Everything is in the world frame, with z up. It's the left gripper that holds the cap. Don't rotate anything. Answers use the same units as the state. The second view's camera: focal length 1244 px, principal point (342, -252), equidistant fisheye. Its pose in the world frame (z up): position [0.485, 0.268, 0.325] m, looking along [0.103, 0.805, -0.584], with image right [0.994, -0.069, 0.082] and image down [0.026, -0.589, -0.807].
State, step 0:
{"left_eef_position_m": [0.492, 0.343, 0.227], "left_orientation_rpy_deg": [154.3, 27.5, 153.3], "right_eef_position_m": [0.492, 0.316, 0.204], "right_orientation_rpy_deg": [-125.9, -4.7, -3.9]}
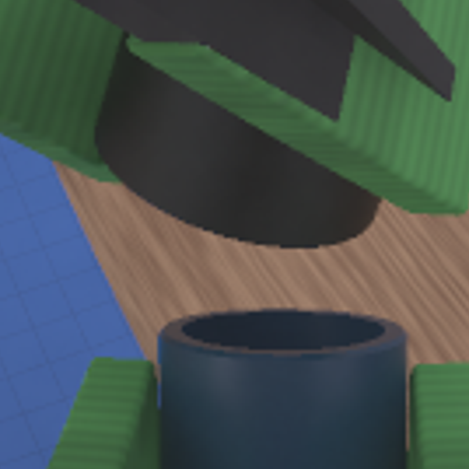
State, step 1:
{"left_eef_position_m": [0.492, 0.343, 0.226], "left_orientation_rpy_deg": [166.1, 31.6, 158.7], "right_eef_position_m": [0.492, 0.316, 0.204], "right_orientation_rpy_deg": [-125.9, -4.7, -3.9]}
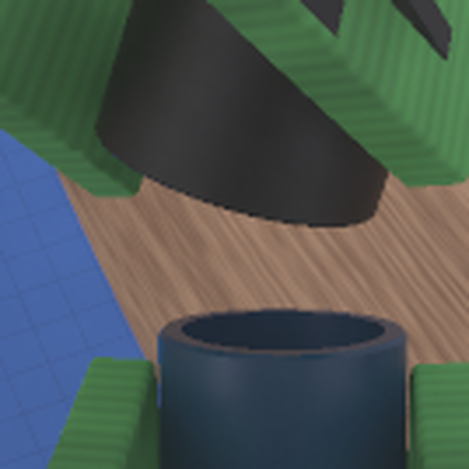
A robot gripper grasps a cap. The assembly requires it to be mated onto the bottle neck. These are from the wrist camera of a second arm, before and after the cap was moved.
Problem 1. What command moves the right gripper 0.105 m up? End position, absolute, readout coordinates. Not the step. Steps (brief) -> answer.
Now at [0.492, 0.316, 0.204]
Move by [0.000, 0.000, 0.105]
x: 0.492 + 0.000 = 0.492
y: 0.316 + 0.000 = 0.316
z: 0.204 + 0.105 = 0.309
=> [0.492, 0.316, 0.309]

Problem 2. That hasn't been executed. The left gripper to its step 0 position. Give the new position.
[0.492, 0.343, 0.227]
